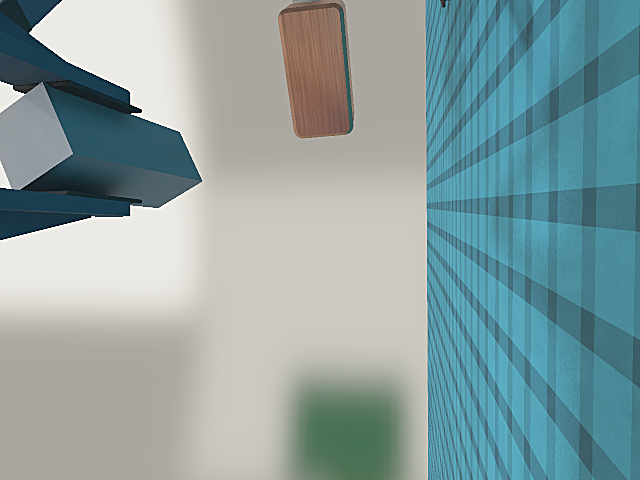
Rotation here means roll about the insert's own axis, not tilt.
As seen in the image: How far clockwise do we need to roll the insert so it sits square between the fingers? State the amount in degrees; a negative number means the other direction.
27.0
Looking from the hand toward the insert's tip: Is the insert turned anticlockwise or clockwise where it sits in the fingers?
anticlockwise
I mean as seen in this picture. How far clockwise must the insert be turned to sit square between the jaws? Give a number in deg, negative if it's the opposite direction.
27.0
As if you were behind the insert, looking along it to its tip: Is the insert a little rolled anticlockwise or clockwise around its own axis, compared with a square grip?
anticlockwise
